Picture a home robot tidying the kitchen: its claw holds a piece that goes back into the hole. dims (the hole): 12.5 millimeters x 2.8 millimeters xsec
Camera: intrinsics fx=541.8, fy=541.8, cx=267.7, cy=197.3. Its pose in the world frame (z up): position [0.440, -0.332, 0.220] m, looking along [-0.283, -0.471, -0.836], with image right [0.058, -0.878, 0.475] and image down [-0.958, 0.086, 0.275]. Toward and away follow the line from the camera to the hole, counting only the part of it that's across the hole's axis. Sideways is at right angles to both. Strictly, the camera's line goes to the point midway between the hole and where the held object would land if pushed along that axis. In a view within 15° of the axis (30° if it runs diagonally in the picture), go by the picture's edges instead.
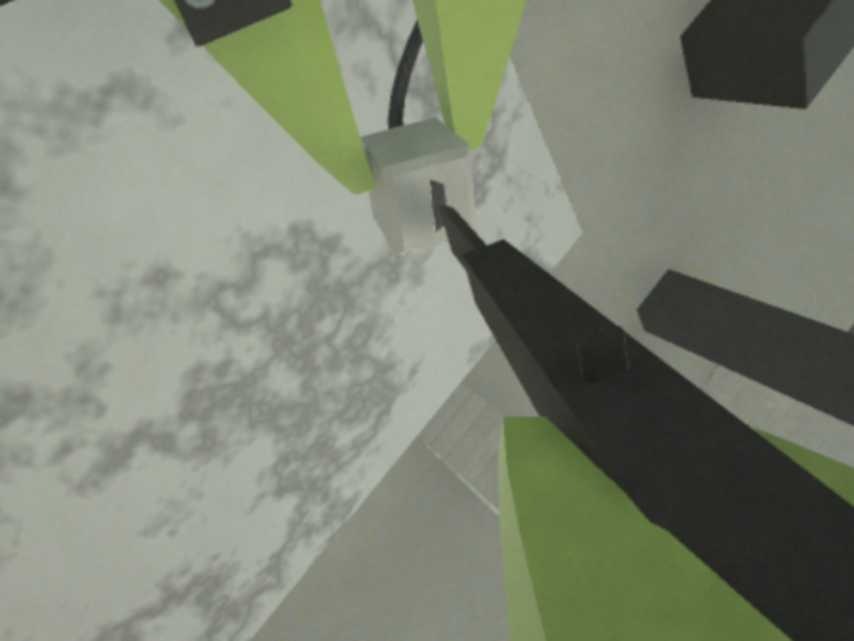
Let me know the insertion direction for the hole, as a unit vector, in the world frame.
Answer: [0.15, -0.38, -0.91]
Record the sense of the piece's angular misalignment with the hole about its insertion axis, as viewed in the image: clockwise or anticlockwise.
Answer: anticlockwise
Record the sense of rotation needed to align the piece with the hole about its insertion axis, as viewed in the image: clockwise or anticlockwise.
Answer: clockwise
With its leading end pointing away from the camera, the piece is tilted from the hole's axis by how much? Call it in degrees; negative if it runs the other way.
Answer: 0
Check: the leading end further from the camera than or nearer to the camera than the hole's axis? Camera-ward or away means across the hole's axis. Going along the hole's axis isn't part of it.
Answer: further
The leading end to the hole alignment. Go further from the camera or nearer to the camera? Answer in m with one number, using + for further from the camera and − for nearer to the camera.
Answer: -0.0018
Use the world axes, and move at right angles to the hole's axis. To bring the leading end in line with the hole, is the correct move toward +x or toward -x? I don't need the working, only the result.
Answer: +x
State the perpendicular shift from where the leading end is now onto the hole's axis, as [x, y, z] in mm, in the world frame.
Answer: [2.0, 0.7, 0.1]
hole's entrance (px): (439, 205)
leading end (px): (450, 225)
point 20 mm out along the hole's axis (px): (483, 256)
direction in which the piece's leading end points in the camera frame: [-0.09, -0.43, 0.90]
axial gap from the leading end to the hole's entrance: 0.0052 m
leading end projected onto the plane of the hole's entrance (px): (440, 213)
